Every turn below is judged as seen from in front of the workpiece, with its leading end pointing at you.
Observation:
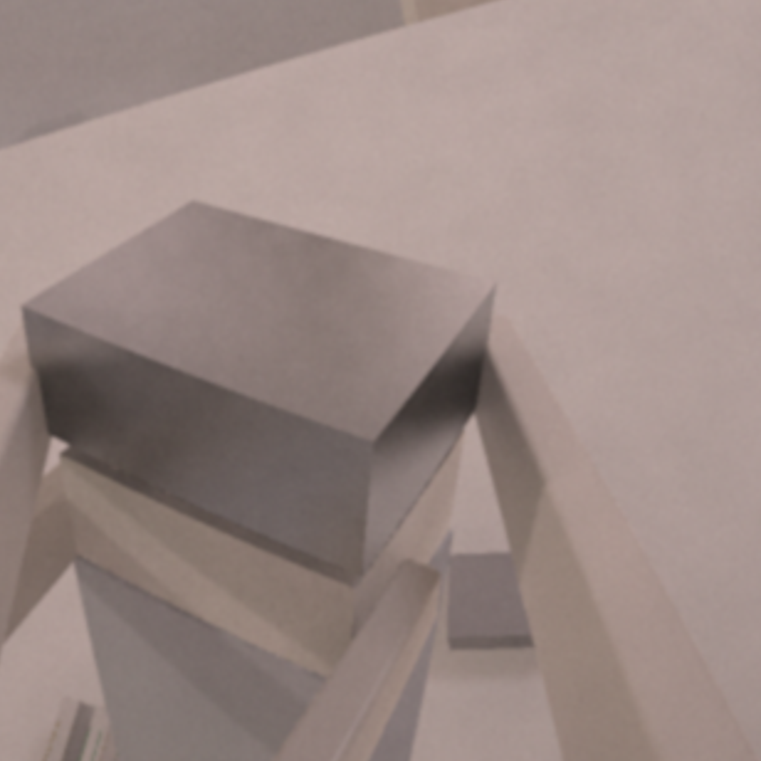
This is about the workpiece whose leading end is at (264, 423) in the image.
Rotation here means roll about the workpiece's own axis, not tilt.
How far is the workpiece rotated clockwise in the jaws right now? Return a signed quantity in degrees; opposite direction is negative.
-32

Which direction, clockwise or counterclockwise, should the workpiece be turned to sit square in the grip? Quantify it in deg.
clockwise, 32°
